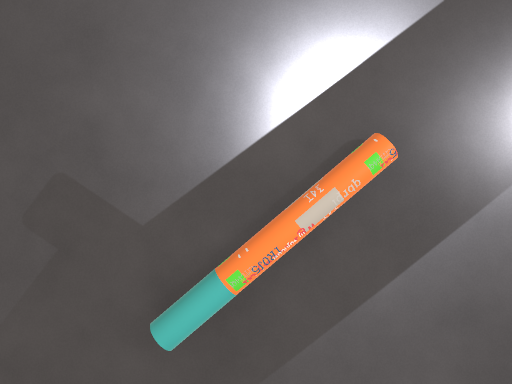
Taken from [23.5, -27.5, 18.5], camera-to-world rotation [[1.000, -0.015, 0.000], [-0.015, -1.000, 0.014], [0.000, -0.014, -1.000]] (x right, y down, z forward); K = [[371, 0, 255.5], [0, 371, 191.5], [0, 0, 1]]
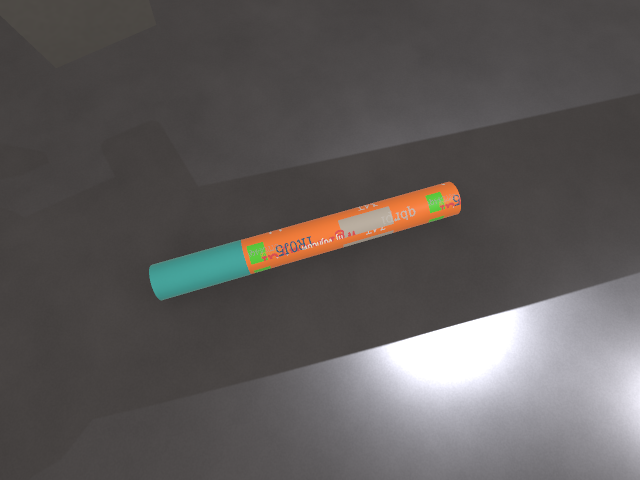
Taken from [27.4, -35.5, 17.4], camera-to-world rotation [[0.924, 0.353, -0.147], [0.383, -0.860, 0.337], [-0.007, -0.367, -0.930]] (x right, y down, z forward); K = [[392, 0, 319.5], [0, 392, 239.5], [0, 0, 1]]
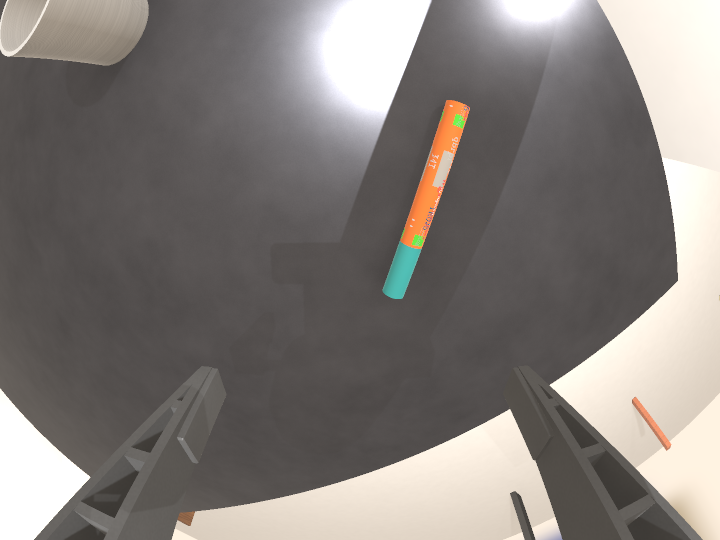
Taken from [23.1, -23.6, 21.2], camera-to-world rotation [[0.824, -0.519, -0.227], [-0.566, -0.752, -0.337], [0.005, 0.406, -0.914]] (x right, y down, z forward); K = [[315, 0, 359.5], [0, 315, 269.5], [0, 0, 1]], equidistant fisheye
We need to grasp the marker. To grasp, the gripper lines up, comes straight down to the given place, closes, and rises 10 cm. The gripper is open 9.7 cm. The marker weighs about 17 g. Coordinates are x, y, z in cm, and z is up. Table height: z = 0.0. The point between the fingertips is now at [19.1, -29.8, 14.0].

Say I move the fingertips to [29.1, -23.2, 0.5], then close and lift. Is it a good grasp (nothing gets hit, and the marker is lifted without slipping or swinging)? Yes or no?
No

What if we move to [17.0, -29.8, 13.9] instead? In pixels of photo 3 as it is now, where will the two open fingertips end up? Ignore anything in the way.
[191, 398] and [453, 407]

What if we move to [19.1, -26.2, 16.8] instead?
[95, 359] and [507, 380]

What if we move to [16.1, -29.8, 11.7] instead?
[198, 370] and [422, 378]

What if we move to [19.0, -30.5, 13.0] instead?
[242, 377] and [501, 375]
